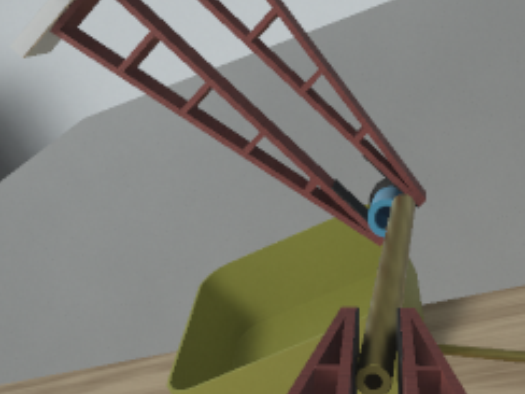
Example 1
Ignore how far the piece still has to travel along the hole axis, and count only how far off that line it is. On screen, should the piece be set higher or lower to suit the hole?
lower

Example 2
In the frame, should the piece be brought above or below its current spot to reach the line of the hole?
Below

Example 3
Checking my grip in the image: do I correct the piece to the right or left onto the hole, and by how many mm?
Left, 5 mm

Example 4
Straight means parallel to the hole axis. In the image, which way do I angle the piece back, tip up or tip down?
Tip down

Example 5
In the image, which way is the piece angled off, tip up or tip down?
Tip up
